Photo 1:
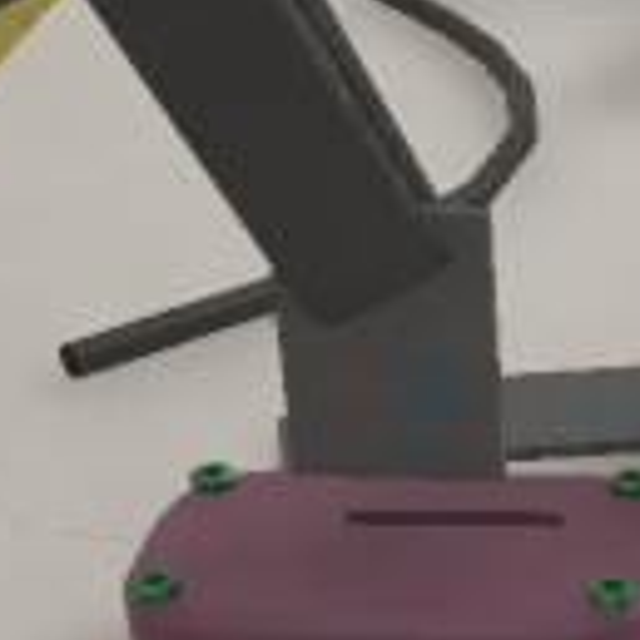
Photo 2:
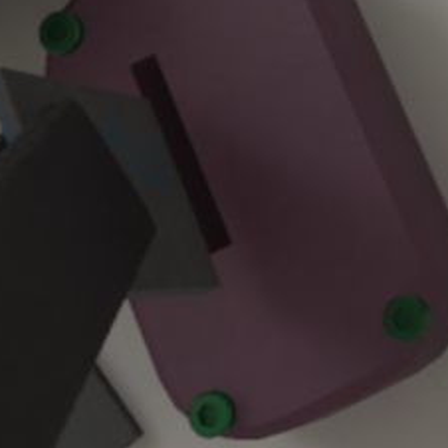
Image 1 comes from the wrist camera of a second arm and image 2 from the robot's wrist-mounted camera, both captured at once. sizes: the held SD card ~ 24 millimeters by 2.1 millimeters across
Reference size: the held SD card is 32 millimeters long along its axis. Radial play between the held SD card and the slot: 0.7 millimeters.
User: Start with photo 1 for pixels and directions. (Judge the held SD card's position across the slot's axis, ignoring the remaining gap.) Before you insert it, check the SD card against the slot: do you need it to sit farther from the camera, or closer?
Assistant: Closer
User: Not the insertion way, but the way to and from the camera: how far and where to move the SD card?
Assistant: 1.2 mm closer to the camera
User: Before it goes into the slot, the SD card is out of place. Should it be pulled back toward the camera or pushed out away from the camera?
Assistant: Pulled back
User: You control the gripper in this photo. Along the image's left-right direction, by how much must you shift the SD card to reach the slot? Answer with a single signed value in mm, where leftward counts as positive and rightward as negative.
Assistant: -5.5 mm
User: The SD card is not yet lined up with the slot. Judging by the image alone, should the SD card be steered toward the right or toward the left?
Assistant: Toward the right
